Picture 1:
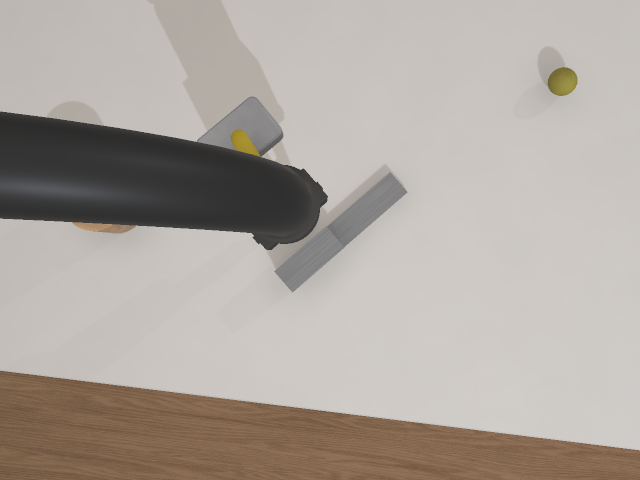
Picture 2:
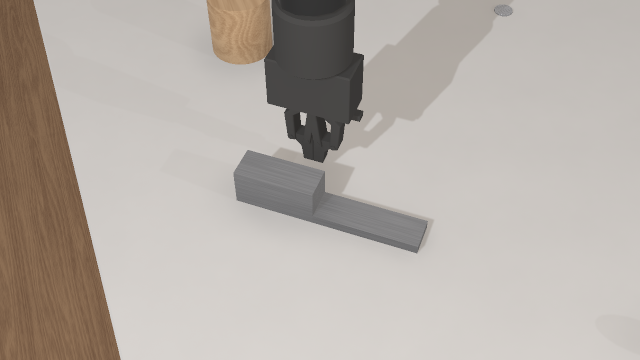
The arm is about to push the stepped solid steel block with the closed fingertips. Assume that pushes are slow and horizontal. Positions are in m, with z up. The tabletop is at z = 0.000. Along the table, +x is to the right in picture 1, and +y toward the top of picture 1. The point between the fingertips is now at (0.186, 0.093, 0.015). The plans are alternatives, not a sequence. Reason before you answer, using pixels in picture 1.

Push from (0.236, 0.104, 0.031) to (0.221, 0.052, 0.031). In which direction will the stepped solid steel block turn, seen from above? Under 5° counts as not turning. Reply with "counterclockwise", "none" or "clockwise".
Center of mass: (323, 247)
Path: (336, 206) to (322, 253)
The line of the push goes through the center of mass.
That leaves almost no lever to turn it.
Answer: none

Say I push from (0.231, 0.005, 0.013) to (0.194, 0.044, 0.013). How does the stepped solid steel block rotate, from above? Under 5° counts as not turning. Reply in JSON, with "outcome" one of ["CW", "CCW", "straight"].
Center of mass: (323, 247)
Path: (330, 295) to (298, 261)
Looking along the push, its line passes 0.032 m left of the center of mass.
Pushing on the left turns it clockwise.
Answer: {"outcome": "CW"}

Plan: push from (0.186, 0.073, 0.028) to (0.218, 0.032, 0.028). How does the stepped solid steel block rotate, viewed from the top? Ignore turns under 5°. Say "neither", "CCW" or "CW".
Center of mass: (323, 247)
Path: (290, 234) to (319, 272)
Looking along the push, its line passes 0.021 m right of the center of mass.
Pushing on the right turns it counterclockwise.
Answer: CCW

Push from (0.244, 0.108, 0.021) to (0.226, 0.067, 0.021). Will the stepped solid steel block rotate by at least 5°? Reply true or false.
Center of mass: (323, 247)
Path: (343, 202) to (326, 239)
The line of the push goes through the center of mass.
That leaves almost no lever to turn it.
Answer: false
